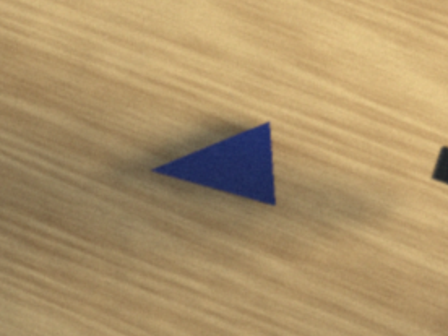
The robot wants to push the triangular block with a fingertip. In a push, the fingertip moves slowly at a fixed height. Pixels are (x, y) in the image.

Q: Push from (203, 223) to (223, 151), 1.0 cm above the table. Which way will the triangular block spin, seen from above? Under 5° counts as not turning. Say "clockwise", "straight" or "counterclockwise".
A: clockwise

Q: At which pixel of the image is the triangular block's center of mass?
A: (231, 166)

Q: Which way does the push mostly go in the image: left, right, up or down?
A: up
